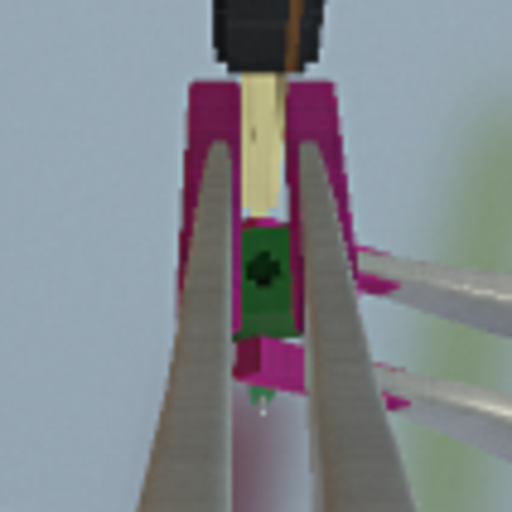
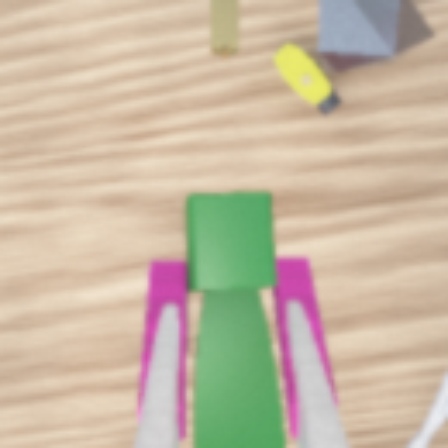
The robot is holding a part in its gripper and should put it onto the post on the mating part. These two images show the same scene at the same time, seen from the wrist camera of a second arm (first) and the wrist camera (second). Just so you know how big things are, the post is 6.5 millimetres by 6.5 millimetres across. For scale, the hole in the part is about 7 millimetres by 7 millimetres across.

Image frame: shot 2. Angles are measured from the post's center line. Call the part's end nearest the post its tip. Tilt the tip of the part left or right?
Right
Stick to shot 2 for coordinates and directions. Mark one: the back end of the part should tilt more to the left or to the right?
left
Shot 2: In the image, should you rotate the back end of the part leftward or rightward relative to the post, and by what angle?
Leftward, 2°
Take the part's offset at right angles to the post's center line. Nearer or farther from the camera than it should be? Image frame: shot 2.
nearer
